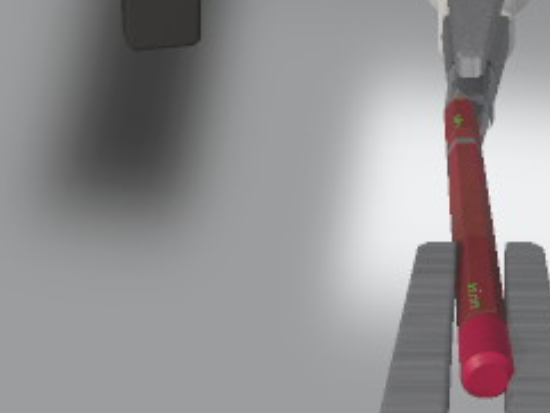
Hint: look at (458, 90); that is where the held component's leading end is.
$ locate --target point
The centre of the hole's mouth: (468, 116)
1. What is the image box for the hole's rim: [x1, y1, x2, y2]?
[450, 100, 486, 133]
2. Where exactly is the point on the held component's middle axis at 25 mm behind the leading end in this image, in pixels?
(463, 138)
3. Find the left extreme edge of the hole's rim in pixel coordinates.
(450, 115)
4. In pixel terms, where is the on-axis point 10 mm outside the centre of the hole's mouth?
(467, 135)
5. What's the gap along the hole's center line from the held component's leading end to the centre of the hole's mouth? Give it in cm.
0.0 cm
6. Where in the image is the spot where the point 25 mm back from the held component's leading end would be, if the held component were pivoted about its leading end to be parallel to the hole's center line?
(453, 138)
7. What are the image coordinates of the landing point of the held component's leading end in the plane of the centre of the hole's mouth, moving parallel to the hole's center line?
(458, 90)
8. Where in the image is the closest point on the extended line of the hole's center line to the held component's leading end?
(468, 117)
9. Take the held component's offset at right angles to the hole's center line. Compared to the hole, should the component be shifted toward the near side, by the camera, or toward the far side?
Toward the far side, 7 mm.
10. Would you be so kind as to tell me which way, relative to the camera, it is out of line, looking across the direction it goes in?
Toward the camera
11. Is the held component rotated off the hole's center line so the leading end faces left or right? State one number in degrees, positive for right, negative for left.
-5
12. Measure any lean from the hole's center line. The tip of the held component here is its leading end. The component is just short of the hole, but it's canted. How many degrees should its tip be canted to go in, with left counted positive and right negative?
-5°
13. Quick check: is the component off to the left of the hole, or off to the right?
It's off to the left.
